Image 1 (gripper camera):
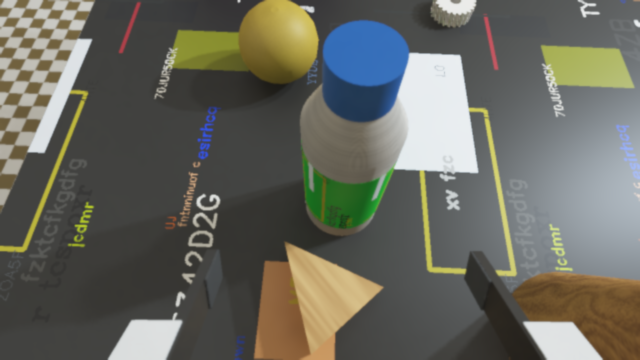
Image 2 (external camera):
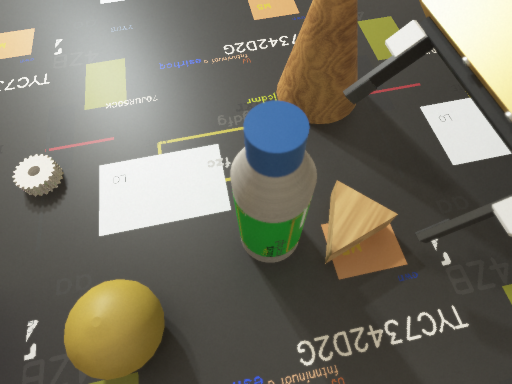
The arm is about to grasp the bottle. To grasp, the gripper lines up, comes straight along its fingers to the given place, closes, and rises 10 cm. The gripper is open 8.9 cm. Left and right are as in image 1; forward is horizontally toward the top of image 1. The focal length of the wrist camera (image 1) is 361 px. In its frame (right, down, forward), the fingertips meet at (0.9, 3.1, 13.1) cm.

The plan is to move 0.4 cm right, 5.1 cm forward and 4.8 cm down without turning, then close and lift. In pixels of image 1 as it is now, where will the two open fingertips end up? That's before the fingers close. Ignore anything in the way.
(261, 187) and (425, 188)

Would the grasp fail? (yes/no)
no

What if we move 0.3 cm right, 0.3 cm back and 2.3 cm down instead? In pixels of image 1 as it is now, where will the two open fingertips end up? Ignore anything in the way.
(241, 281) and (455, 282)

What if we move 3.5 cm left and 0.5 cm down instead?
(130, 265) and (369, 267)
